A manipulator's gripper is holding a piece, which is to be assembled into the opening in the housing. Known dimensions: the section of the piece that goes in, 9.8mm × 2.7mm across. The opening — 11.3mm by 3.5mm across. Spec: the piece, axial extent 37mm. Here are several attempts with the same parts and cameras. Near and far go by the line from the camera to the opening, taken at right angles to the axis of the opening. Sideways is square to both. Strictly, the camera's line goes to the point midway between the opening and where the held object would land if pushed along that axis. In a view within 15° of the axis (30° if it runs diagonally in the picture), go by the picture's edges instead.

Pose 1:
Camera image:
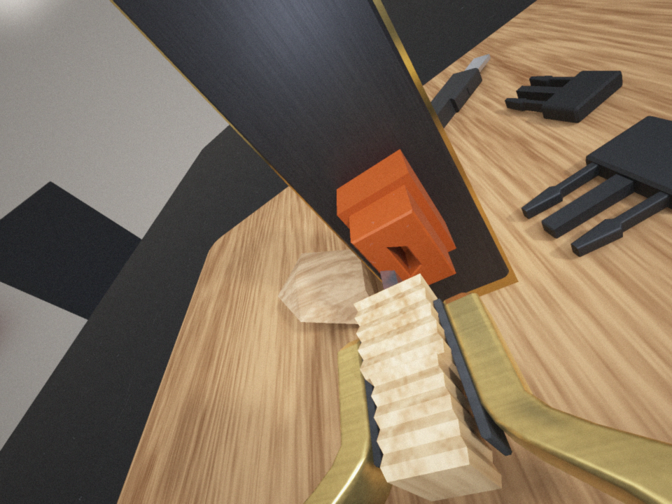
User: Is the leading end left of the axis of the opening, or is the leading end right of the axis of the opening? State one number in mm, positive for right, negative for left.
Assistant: -3.3

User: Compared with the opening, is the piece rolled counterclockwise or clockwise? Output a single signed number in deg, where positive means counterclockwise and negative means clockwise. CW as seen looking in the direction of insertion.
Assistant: -3

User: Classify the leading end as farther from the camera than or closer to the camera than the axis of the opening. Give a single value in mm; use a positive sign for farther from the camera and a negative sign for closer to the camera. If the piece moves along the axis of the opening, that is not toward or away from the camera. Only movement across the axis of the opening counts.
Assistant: 2.8

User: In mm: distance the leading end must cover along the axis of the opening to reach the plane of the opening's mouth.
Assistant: 2.9 mm

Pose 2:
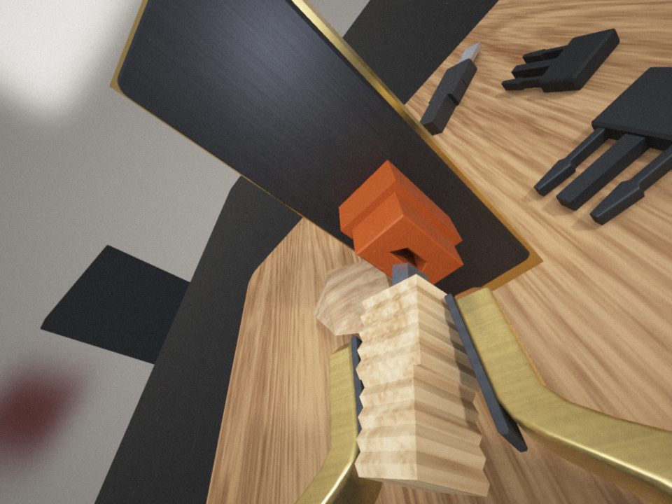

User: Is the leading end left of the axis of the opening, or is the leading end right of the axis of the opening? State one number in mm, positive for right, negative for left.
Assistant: -0.4

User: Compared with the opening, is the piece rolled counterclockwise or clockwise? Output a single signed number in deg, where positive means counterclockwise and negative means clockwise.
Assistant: 3

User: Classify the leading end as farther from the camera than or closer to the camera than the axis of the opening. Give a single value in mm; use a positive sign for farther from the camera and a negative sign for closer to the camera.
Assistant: -2.3

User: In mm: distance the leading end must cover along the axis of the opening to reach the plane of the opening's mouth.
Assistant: 5.8 mm

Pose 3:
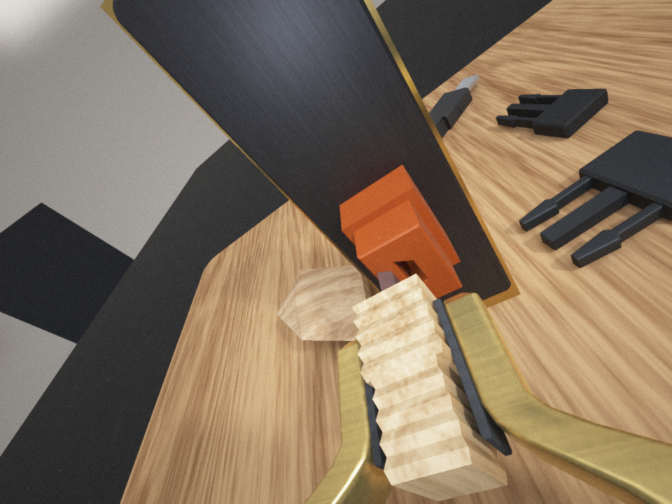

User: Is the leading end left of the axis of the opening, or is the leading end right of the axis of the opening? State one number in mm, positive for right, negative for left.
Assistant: -4.5

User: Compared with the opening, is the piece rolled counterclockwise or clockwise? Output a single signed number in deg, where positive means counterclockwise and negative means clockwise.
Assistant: 0

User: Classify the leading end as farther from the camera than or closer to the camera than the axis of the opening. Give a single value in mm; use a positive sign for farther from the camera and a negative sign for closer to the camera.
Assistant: 0.4

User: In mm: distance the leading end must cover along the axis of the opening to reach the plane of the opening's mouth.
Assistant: 0.2 mm

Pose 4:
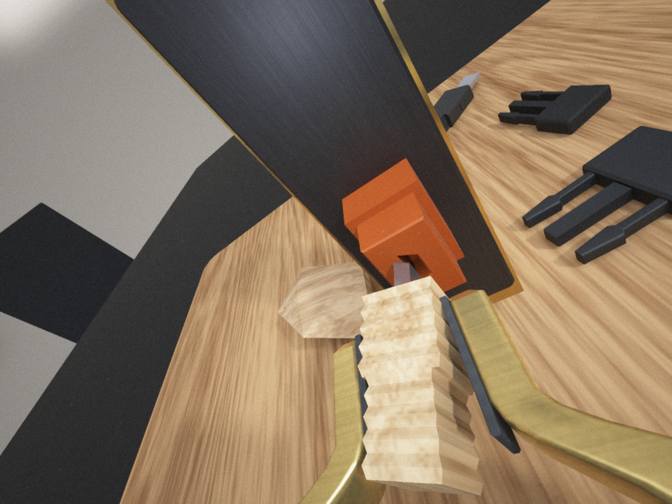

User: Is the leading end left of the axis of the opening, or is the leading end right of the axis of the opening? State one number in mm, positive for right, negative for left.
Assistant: -1.6

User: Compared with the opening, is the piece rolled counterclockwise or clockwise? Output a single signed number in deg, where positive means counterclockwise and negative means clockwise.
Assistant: 0

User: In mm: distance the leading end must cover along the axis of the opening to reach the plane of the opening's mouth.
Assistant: 0.7 mm

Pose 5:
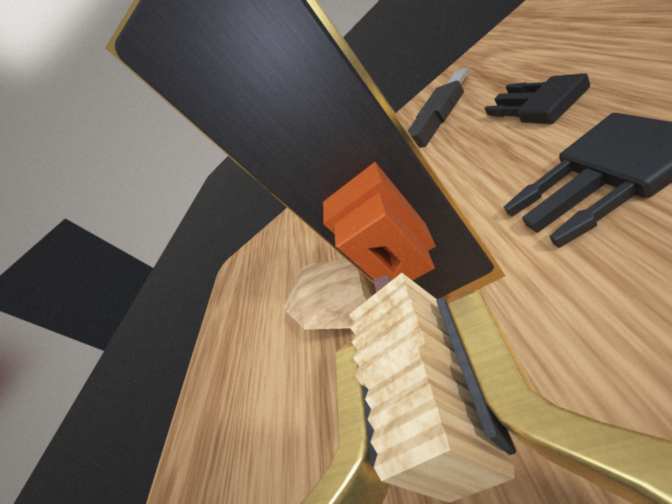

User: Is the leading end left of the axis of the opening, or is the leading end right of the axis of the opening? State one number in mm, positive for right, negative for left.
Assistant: -0.3

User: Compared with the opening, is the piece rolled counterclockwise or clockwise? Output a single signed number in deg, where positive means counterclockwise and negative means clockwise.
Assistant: 7

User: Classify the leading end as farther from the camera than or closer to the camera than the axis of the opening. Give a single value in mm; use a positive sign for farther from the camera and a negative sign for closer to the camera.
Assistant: 0.2

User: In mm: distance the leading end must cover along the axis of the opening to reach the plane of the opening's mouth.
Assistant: 8.7 mm

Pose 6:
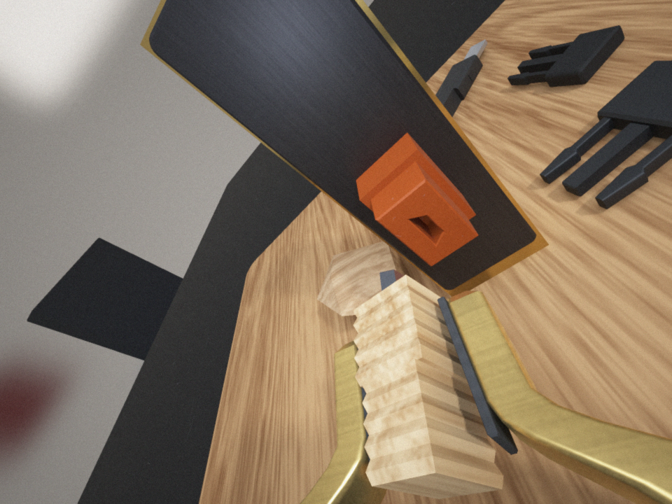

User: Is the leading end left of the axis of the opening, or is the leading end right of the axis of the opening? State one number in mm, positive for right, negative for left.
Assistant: -9.9

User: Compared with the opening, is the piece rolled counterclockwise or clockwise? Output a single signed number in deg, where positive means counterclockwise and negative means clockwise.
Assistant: 4

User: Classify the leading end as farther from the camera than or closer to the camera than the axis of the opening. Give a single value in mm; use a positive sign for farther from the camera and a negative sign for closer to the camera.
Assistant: 0.8

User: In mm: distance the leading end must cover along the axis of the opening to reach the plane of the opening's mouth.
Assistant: 11.8 mm

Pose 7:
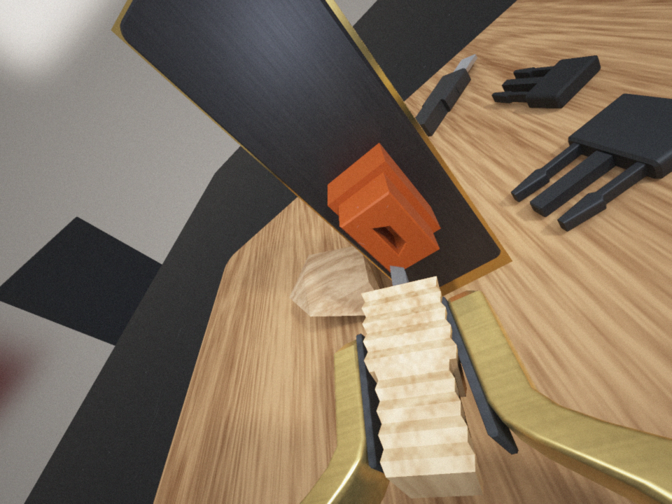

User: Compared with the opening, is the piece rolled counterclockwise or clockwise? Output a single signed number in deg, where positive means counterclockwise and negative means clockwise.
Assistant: -20

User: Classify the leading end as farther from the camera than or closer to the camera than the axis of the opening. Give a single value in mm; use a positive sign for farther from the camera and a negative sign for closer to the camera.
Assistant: 1.6

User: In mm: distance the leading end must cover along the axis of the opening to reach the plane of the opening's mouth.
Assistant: 11.8 mm

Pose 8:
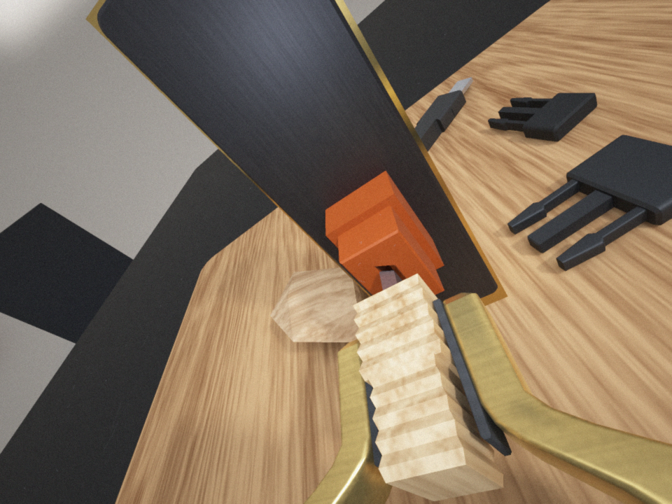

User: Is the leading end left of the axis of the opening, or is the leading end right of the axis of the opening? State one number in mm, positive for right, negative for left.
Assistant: 0.0

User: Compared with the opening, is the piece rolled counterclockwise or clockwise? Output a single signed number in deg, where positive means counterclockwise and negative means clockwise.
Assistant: 0

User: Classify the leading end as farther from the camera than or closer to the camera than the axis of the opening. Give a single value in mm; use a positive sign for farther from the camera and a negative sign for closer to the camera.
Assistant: 0.0

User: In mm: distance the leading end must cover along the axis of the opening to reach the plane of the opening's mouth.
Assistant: 0.8 mm
